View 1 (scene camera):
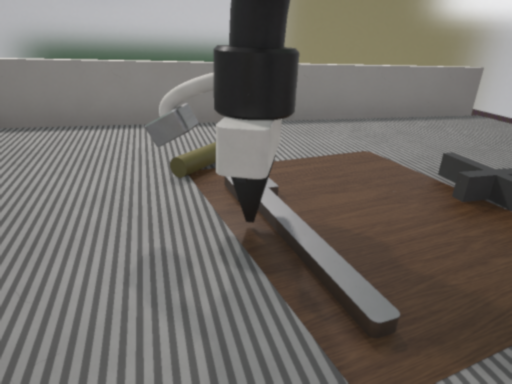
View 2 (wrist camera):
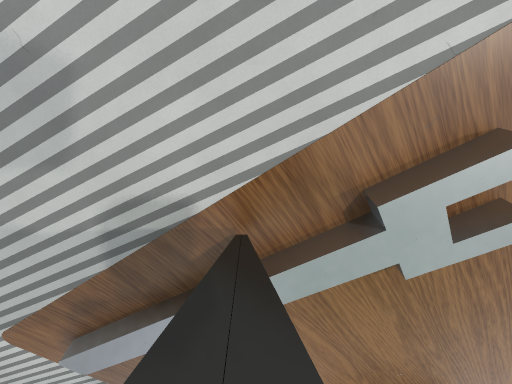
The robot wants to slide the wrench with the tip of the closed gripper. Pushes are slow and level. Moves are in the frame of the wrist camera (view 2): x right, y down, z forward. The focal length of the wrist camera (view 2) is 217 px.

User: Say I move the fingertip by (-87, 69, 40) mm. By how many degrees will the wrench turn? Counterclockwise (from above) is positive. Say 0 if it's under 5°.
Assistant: 0
